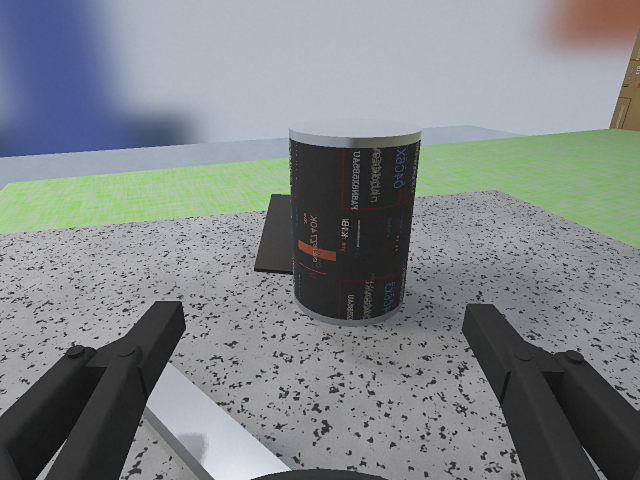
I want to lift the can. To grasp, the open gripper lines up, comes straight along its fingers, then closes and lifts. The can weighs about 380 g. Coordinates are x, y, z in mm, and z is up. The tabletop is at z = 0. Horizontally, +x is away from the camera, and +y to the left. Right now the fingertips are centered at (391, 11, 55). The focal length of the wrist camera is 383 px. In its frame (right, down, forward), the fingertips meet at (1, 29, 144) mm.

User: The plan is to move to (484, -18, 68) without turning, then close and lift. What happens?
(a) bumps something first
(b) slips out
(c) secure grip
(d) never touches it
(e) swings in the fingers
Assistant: c

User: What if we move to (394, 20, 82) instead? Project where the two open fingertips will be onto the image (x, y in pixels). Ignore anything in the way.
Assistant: (150, 246) and (447, 249)

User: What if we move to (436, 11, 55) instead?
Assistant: (214, 259) and (431, 261)
